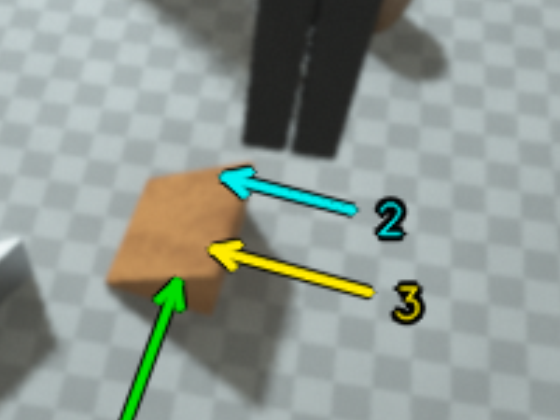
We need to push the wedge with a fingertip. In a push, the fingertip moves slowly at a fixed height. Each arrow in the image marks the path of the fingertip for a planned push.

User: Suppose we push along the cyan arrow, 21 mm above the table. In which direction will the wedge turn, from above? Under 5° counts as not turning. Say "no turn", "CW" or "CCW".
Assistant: CCW
